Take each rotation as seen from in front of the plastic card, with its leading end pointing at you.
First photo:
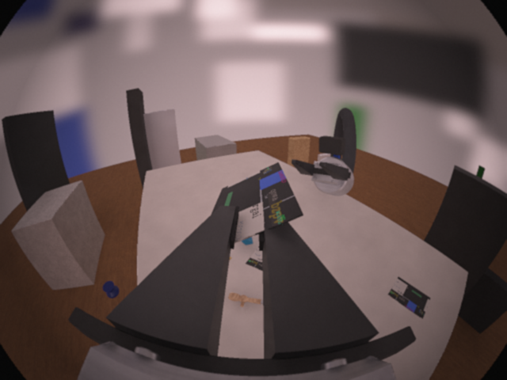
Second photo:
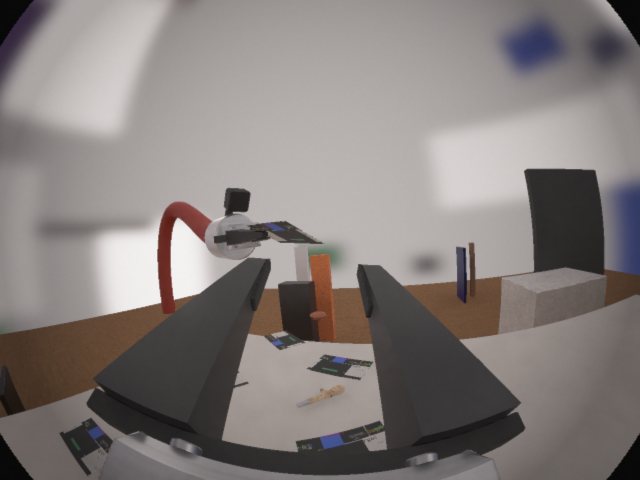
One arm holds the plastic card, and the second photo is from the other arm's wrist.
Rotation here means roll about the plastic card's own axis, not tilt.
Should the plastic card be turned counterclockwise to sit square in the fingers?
yes
